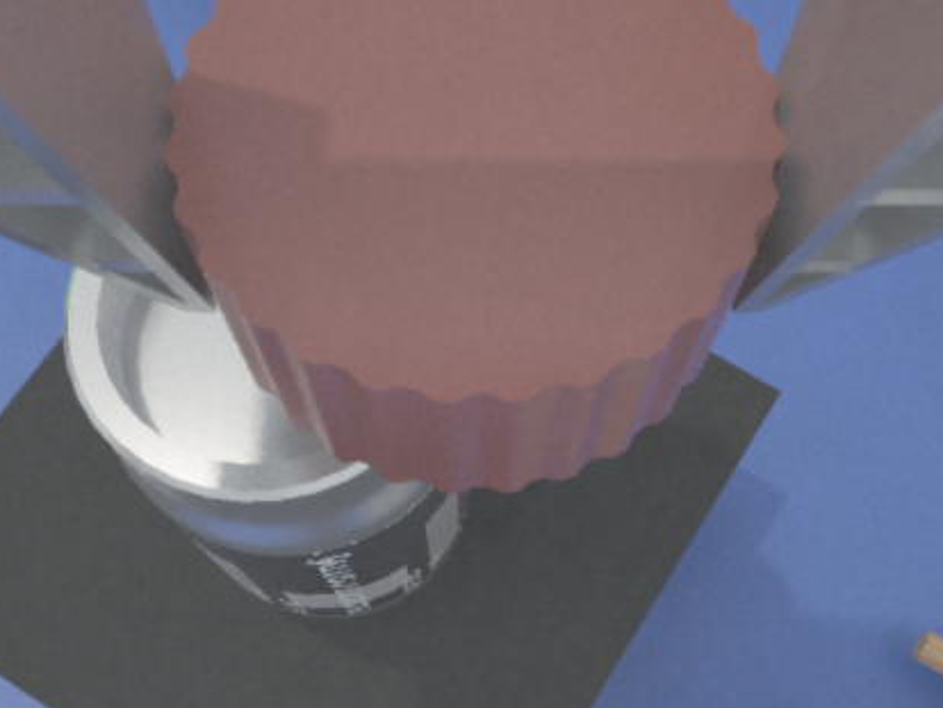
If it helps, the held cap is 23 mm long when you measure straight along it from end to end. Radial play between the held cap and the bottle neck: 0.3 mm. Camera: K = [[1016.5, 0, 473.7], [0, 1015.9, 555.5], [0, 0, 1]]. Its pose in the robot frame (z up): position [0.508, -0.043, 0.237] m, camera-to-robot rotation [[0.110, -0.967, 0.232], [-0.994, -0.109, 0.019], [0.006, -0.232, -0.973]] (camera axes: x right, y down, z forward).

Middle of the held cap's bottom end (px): [474, 257]
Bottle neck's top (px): [260, 308]
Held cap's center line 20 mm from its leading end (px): [474, 138]
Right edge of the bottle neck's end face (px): [447, 272]
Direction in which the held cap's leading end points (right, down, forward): [0.00, 0.28, 0.96]
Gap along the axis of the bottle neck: 0.0139 m
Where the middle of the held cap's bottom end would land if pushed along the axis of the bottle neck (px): [473, 314]
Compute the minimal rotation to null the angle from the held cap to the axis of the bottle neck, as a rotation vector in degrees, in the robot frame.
[1, -3, 0]
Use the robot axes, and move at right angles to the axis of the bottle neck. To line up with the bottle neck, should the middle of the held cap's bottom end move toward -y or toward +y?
+y
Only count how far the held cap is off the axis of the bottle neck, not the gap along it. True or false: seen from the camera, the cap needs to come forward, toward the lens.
False
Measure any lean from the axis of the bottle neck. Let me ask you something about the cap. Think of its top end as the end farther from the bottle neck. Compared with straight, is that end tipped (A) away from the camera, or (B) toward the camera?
A
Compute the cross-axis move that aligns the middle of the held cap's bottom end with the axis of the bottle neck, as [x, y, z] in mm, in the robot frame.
[-2.2, 27.0, 0.0]
